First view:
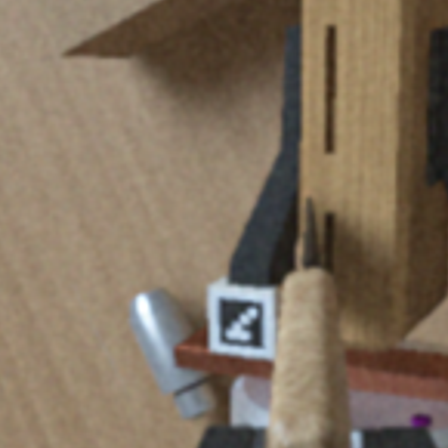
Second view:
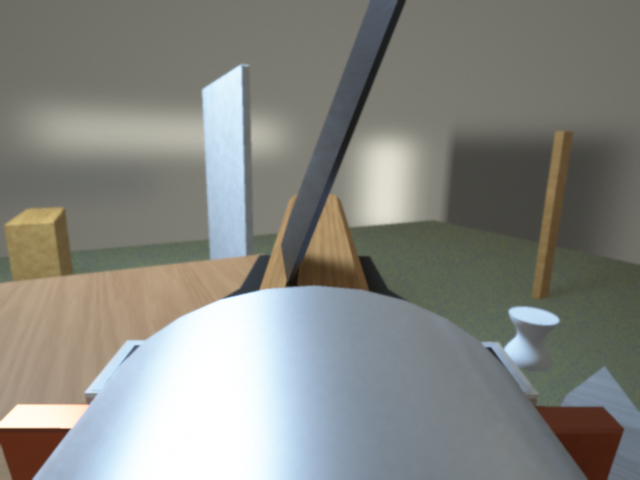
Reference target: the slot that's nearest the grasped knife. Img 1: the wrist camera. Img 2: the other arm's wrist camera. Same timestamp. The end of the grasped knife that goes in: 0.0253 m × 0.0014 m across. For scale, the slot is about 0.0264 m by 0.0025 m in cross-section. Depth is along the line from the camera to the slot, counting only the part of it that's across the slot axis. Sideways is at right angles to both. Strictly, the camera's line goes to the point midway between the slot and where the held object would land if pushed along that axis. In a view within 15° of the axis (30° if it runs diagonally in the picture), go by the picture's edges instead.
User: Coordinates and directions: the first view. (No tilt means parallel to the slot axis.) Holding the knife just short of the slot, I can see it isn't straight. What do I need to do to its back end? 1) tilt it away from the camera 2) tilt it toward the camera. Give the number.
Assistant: 1
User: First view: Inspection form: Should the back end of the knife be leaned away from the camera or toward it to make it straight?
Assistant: The back end should be leaned 17° away from the camera.
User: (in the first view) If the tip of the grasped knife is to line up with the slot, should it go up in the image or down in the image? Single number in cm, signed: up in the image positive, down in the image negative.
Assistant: -0.53
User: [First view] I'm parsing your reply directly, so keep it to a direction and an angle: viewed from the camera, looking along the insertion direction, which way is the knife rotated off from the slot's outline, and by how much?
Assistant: counterclockwise 9°
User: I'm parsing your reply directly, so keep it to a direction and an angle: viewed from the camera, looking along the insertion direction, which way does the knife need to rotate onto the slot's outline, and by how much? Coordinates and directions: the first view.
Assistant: clockwise 9°
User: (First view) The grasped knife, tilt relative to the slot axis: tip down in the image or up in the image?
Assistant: up
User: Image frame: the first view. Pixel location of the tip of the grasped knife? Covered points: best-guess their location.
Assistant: [317, 249]
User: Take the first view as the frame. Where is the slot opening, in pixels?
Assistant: [328, 271]
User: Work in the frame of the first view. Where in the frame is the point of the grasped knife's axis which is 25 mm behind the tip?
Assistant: [317, 277]
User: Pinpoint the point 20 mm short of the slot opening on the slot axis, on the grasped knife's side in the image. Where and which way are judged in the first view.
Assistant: [294, 293]
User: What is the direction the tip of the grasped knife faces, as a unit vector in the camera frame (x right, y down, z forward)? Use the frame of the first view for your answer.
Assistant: [0.01, -0.32, 0.95]
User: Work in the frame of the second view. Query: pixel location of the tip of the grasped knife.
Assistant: [284, 262]
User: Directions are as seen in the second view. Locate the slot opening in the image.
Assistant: [293, 274]
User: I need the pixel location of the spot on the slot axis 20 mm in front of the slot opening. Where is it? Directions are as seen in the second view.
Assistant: [292, 186]
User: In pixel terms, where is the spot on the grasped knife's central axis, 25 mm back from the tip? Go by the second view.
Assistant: [322, 164]
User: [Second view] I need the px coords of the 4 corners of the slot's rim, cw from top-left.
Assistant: [291, 254], [300, 255], [295, 299], [282, 299]
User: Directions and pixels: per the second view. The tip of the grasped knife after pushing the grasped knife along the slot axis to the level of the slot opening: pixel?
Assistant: [285, 266]
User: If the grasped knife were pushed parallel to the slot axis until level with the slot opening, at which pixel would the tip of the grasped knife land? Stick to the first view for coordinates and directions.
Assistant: [319, 248]
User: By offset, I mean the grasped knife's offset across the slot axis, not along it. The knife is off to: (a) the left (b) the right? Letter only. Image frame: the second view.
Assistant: a
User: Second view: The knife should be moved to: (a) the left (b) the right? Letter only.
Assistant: b
